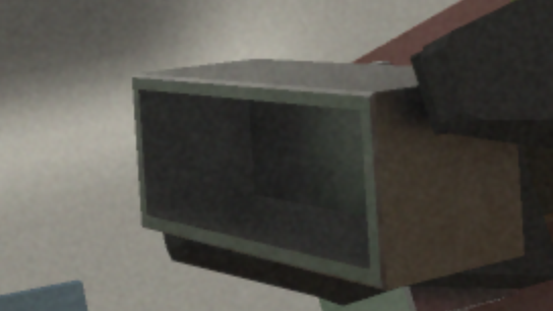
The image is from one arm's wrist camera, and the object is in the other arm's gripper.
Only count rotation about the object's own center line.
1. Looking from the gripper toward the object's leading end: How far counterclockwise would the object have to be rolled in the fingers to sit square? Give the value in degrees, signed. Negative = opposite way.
-21

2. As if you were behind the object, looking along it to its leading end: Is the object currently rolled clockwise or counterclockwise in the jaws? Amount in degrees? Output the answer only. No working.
21° counterclockwise
